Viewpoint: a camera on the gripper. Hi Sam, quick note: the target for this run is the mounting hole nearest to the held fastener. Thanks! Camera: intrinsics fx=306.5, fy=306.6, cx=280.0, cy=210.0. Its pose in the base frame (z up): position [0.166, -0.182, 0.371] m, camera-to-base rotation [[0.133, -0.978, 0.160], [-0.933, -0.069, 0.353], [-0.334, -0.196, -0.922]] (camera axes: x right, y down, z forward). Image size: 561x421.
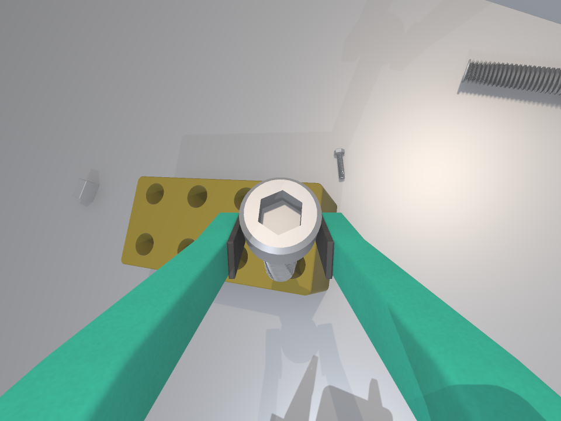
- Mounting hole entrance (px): (292, 264)
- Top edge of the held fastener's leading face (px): (281, 254)
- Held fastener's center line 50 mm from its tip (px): (280, 248)
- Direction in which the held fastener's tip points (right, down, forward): [0.00, 0.38, 0.93]
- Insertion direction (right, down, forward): [0.33, 0.20, 0.92]
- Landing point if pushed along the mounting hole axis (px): (293, 268)
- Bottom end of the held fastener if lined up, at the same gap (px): (278, 263)

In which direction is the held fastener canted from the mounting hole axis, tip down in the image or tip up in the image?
Down

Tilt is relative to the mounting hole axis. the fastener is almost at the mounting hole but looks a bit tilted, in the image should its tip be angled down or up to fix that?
its tip should be angled up.

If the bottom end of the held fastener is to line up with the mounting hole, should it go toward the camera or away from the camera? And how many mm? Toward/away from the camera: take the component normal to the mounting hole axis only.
Away, 1.7 mm

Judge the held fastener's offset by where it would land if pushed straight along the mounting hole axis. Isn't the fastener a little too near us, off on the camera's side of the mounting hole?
Yes

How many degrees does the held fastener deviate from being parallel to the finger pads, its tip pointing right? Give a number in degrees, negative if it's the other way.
0

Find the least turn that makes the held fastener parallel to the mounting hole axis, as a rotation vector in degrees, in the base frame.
[-18, -13, 0]

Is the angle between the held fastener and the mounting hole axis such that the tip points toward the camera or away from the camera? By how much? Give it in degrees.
Away, 19°

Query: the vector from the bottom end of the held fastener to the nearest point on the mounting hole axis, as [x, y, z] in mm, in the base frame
[2.6, 1.8, 0.0]

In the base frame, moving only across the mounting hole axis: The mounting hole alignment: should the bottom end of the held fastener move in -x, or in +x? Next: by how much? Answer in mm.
+x, 2.6 mm
